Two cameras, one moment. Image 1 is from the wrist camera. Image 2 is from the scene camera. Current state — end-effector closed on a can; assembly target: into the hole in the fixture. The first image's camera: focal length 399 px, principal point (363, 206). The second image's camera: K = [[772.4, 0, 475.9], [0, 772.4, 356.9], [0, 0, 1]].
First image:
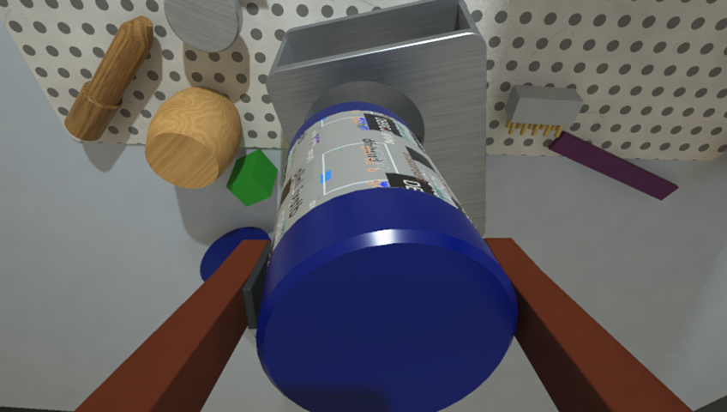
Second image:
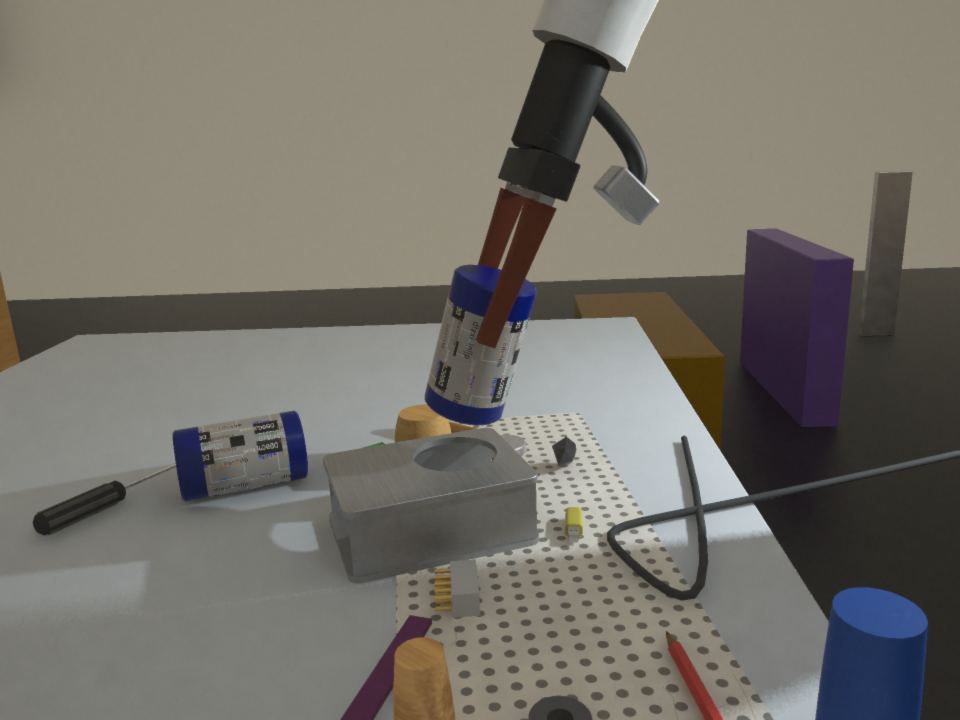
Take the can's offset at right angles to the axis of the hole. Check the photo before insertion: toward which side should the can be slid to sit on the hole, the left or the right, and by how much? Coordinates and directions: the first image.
The right, 4.4 mm
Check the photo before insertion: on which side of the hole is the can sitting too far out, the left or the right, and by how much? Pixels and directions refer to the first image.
The left, 4.4 mm
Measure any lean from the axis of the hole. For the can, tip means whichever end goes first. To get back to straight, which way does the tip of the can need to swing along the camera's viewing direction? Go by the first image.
Toward the camera
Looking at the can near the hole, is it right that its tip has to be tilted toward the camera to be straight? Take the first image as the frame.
Yes
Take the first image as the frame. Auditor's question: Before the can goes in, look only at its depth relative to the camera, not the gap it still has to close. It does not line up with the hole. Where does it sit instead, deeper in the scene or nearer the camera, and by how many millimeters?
Nearer the camera, 8.6 mm
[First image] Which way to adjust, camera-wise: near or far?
Far.
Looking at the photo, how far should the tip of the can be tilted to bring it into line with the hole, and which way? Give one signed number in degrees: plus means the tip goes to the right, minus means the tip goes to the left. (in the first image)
6°
